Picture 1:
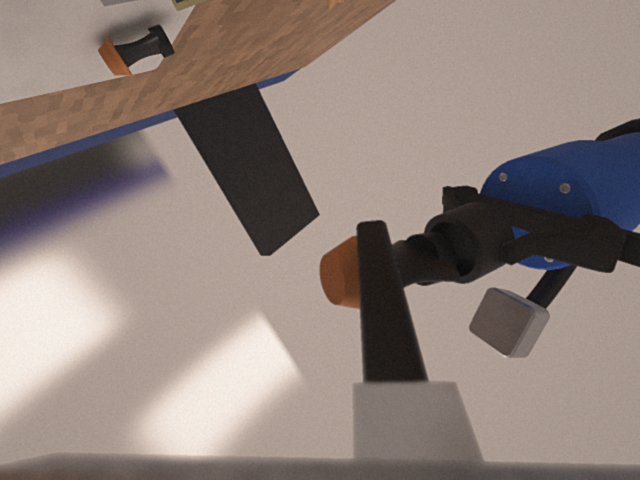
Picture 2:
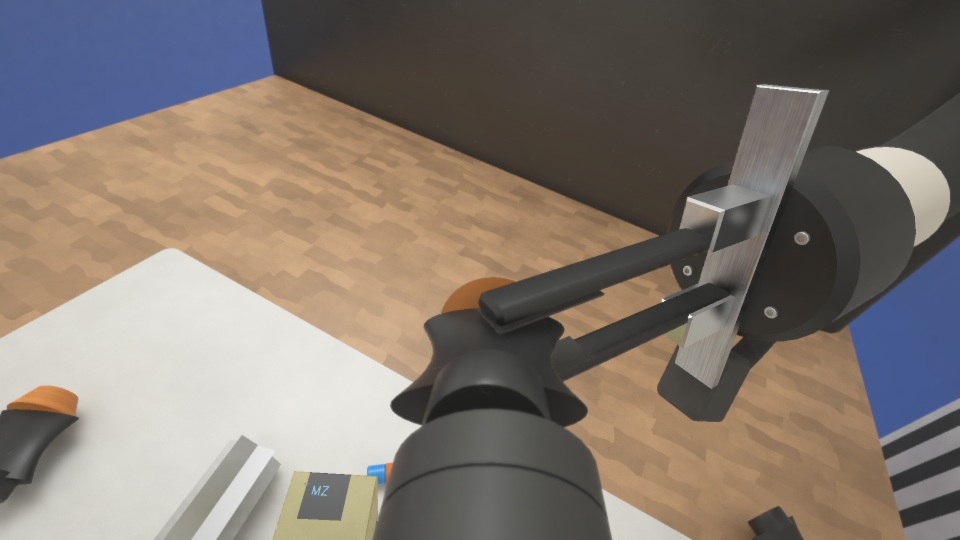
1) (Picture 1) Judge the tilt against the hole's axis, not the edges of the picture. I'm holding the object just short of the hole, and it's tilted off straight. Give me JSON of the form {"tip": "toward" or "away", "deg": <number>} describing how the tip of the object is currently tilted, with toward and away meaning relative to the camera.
{"tip": "away", "deg": 7}
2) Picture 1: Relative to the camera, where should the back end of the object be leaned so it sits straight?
Away from the camera
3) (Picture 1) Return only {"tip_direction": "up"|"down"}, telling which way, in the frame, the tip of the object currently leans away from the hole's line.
{"tip_direction": "down"}
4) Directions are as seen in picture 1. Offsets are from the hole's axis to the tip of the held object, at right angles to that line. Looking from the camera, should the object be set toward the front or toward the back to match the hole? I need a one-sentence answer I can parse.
It should be set toward the front.
